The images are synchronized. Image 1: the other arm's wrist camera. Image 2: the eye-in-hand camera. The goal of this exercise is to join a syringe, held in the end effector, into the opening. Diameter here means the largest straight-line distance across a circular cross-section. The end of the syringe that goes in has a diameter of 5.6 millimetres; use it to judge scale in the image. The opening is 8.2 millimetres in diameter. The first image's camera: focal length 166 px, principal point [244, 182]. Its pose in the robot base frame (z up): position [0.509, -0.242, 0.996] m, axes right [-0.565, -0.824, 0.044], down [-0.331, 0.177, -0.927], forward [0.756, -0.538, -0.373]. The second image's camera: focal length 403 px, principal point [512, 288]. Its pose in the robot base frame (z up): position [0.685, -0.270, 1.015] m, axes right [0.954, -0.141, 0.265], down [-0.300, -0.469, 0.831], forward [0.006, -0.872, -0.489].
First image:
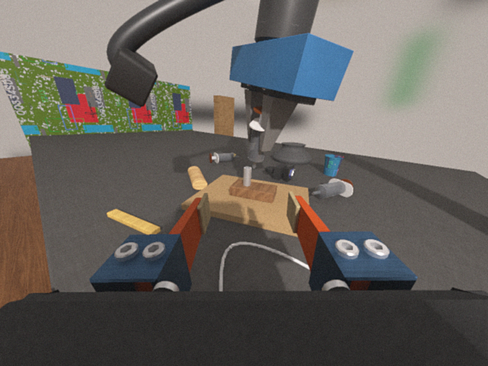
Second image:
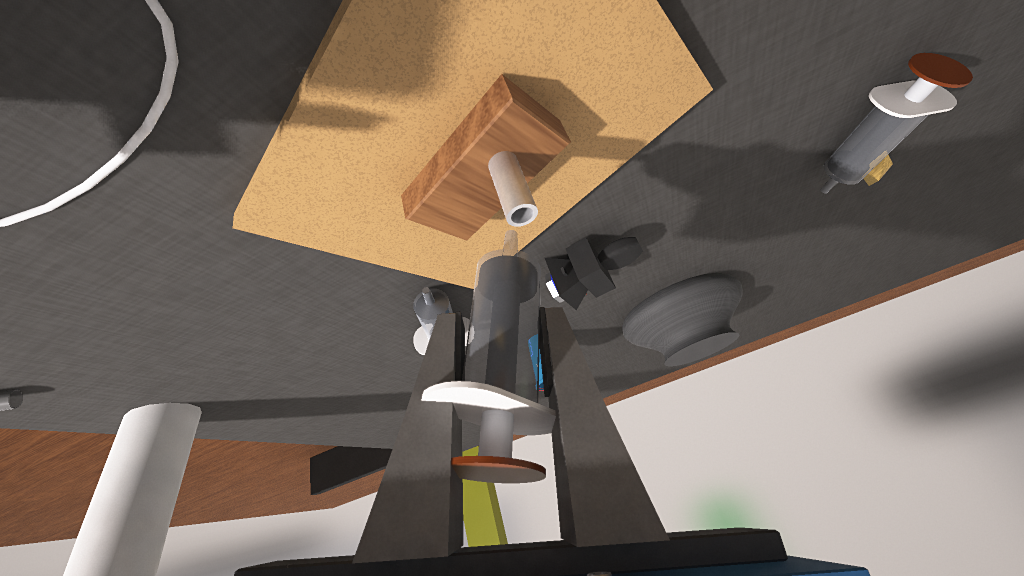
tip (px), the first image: [253, 167]
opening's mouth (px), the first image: [247, 167]
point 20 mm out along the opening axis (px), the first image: [248, 154]
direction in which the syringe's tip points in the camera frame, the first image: [-0.12, 0.76, 0.64]
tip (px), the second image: [511, 233]
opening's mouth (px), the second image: [522, 215]
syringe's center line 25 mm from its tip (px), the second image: [507, 290]
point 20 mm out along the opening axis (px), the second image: [539, 260]
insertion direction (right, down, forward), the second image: [-0.26, -0.83, 0.49]
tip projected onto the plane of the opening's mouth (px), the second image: [510, 232]
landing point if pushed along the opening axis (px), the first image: [253, 168]
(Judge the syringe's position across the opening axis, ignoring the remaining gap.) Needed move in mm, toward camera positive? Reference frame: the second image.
6.9 mm
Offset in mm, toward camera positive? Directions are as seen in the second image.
-6.9 mm
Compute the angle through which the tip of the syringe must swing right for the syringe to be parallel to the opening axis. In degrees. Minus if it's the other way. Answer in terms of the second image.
-17
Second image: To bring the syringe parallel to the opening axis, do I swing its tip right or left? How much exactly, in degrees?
17 degrees left
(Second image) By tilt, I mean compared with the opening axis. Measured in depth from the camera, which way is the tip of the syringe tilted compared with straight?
Away from the camera
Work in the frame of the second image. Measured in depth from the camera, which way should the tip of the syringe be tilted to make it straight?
Toward the camera
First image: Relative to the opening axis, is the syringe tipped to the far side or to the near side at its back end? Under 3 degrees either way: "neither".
near side
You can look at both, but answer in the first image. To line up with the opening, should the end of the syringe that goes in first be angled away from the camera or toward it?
toward
